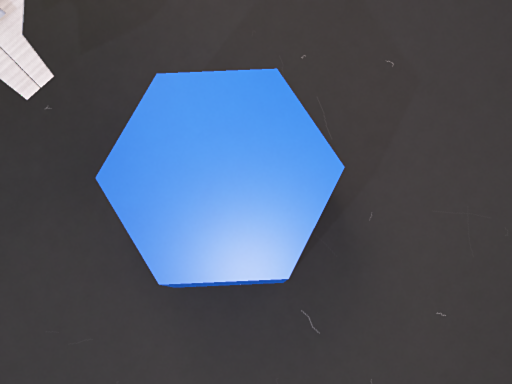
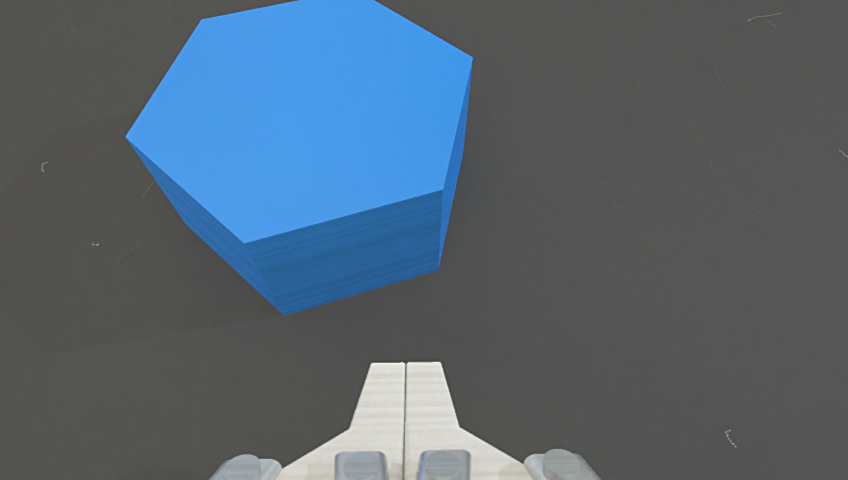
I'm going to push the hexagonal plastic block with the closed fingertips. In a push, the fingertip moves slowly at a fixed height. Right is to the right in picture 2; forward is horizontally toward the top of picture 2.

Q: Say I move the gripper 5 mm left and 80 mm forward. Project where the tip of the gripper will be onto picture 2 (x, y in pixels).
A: [393, 101]

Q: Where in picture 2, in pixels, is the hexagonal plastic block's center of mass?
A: [321, 146]

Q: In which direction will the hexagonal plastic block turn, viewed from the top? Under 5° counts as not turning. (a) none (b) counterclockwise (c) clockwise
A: b
